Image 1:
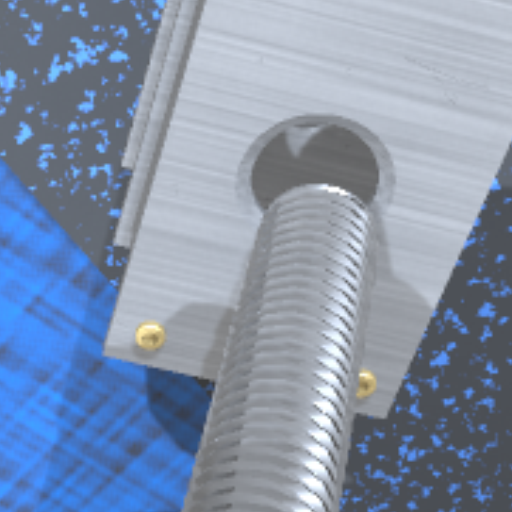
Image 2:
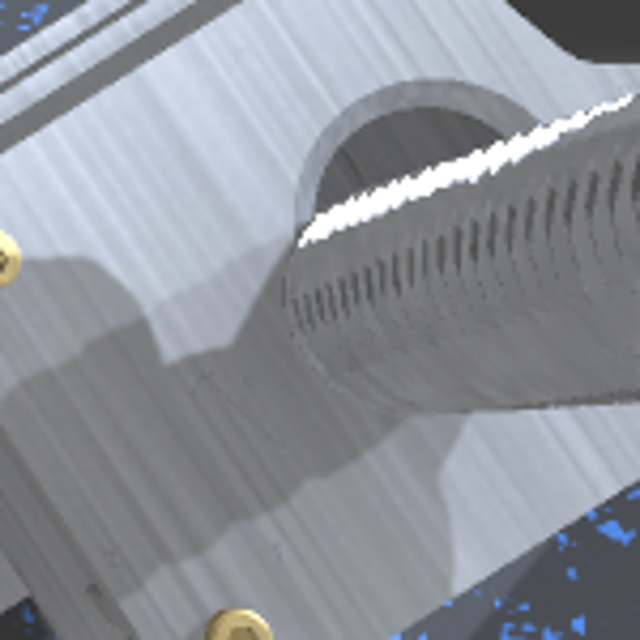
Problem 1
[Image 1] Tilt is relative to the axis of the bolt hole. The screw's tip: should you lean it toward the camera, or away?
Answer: toward
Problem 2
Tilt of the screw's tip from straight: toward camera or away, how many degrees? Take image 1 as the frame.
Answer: Away, 2°
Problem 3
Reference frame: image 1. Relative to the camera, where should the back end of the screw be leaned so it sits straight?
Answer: Away from the camera
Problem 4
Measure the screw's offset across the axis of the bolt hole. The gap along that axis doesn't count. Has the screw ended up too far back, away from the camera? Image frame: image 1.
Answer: Yes
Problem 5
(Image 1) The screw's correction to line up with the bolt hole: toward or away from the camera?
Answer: Toward
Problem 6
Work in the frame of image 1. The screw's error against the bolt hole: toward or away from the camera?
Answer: Away
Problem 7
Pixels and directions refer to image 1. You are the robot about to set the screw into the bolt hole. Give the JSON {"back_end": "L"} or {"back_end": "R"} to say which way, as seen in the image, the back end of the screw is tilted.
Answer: {"back_end": "L"}
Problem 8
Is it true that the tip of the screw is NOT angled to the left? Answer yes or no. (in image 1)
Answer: yes
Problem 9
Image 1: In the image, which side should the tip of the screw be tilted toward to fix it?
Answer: Left
